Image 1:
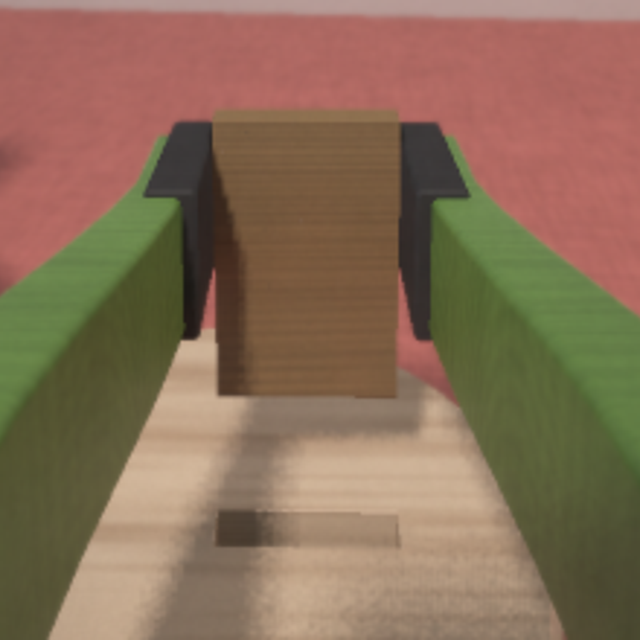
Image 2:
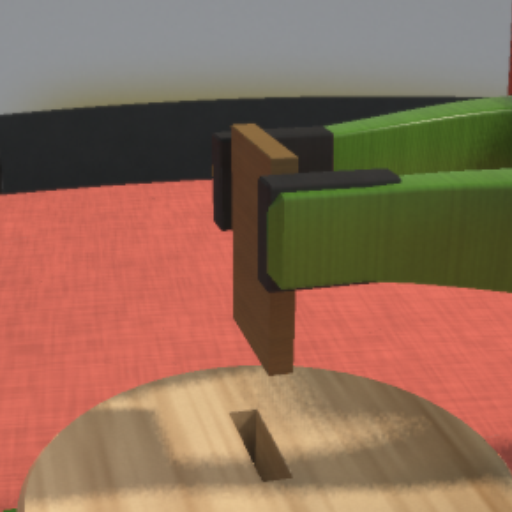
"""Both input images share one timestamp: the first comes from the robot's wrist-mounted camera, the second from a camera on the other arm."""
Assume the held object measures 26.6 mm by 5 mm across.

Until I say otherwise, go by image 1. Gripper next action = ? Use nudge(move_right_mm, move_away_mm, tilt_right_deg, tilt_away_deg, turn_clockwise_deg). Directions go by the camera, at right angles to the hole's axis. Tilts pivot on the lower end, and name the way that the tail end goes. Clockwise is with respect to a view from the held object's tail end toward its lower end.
nudge(0.0, 0.0, 0, 0, 0)
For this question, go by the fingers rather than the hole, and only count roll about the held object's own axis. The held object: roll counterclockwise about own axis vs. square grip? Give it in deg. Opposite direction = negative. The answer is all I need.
0
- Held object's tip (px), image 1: [306, 387]
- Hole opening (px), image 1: [307, 528]
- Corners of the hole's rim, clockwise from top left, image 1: [218, 510], [396, 511], [401, 547], [213, 545]
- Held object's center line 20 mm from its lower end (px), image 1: [306, 263]
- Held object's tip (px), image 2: [261, 344]
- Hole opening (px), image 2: [259, 442]
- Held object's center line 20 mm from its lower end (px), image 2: [262, 253]
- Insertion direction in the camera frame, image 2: [0.07, 0.84, 0.54]
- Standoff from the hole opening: 24 mm
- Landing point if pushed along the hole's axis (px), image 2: [259, 442]
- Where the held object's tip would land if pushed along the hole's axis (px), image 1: [307, 528]
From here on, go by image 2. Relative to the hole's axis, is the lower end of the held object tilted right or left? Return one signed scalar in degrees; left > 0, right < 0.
0
